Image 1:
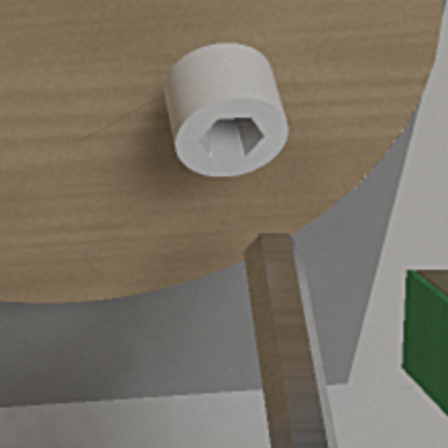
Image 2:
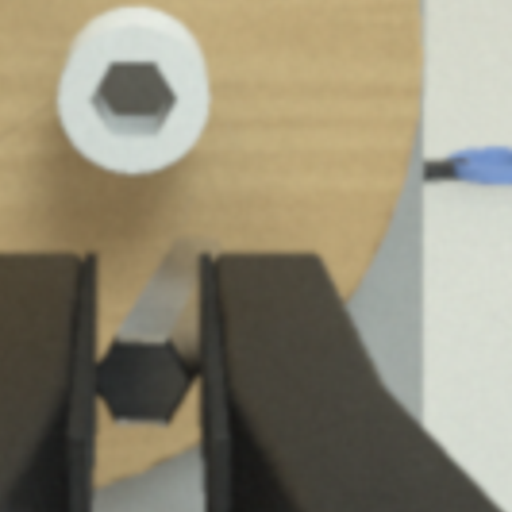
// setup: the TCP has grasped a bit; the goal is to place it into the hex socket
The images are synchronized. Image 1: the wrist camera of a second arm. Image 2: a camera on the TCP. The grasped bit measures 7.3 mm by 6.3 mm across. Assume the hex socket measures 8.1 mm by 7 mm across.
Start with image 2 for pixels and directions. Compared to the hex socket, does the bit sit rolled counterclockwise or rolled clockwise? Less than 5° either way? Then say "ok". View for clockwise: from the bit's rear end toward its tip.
ok
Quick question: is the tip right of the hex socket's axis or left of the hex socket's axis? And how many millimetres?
Right, 6 mm
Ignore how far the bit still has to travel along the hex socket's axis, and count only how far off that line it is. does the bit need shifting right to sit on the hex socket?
no
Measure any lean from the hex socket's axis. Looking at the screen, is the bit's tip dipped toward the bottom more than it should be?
Yes
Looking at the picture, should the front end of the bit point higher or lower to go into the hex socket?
higher
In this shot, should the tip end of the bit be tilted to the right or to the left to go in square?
It should be tilted to the left.
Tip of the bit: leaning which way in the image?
Right
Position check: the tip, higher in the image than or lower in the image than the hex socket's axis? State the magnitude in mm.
Lower, 14 mm
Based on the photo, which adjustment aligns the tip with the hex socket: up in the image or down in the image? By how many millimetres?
Up, 14 mm
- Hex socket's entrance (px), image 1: [231, 138]
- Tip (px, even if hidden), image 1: [272, 249]
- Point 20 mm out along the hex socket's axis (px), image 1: [262, 265]
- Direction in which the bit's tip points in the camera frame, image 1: [0.04, -0.63, 0.78]
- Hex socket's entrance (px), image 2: [133, 99]
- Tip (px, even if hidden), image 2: [197, 271]
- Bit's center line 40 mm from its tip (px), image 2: [153, 358]
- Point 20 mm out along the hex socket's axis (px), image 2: [132, 151]
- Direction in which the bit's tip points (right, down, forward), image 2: [0.10, -0.07, 0.99]
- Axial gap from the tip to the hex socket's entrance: 6 mm
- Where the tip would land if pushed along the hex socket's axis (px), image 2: [195, 252]
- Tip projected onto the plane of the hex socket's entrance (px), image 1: [263, 214]
